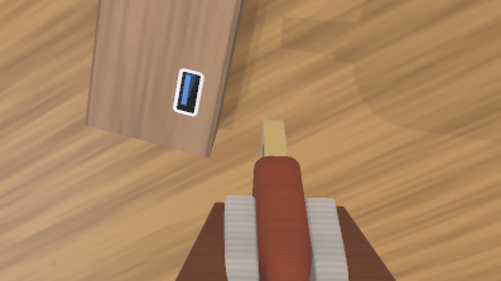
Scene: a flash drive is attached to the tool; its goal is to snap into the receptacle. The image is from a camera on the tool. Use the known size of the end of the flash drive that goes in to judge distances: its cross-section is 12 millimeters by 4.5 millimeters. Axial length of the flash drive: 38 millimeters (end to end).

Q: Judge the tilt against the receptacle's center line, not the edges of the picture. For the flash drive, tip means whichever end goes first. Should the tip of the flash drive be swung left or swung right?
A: It should be swung right.
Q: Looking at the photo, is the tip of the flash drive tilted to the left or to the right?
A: To the left.
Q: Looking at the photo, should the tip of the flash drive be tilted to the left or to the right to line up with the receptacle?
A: To the right.
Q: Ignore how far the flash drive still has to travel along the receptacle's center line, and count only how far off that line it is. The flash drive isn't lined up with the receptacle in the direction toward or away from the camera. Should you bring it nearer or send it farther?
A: Farther
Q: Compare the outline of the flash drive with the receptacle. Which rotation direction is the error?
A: Counterclockwise
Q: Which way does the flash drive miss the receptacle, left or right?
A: right
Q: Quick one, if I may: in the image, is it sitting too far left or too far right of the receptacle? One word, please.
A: right
